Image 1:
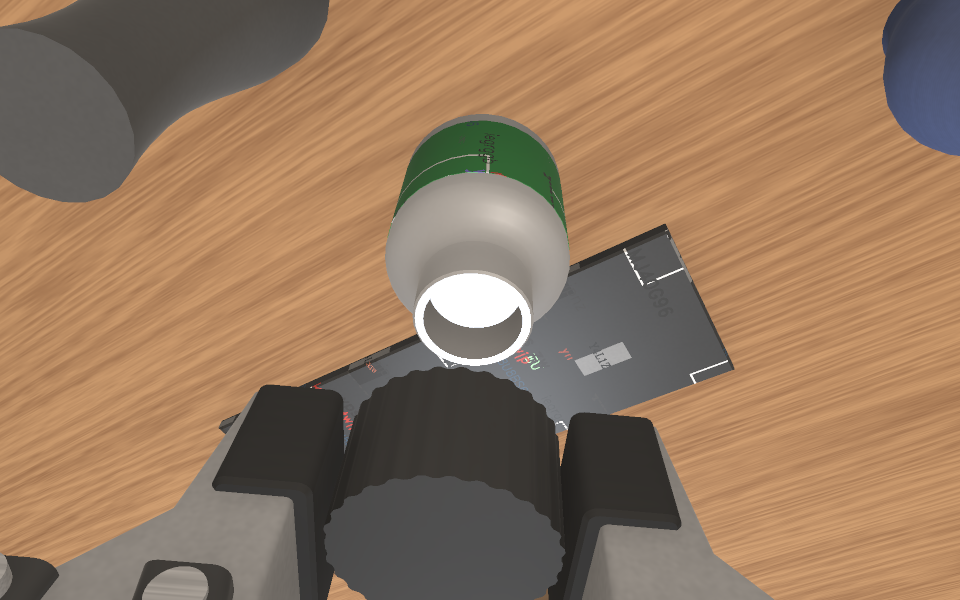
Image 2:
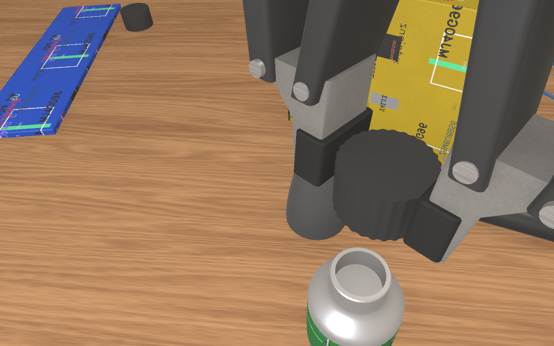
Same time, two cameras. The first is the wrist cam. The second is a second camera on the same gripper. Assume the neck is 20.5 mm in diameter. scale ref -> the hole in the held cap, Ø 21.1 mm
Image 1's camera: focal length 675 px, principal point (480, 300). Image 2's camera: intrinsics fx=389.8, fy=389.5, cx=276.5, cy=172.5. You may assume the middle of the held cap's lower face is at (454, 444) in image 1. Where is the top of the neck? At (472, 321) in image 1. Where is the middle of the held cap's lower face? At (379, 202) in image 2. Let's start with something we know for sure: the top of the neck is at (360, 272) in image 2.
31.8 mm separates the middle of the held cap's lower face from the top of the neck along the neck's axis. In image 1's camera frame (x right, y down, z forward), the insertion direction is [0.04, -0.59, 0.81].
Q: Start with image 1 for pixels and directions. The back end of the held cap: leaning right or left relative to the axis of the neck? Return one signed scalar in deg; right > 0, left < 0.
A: -1

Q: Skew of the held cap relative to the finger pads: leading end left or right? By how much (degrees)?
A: 1 degree right

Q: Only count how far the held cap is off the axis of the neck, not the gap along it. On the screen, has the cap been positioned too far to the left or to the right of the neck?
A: It has been positioned too far to the left.

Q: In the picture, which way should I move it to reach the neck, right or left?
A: right

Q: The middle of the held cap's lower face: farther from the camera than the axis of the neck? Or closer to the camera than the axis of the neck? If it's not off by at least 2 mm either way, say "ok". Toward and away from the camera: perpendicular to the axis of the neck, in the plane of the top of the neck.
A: Closer

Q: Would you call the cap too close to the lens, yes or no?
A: Yes

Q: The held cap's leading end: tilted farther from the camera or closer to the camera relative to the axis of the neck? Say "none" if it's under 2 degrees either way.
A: none

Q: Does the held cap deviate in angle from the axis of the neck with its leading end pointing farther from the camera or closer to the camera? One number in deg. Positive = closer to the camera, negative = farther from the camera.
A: 0
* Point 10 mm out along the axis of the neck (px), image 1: (469, 360)
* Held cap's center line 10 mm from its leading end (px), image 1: (447, 510)
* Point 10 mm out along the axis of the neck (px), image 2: (363, 256)
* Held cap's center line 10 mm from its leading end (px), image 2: (384, 177)
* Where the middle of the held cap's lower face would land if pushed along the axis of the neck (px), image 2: (366, 260)
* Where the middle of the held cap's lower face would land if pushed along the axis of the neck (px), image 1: (467, 297)

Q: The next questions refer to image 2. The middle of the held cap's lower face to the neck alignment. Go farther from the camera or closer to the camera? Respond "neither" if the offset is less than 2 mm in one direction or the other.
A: Closer
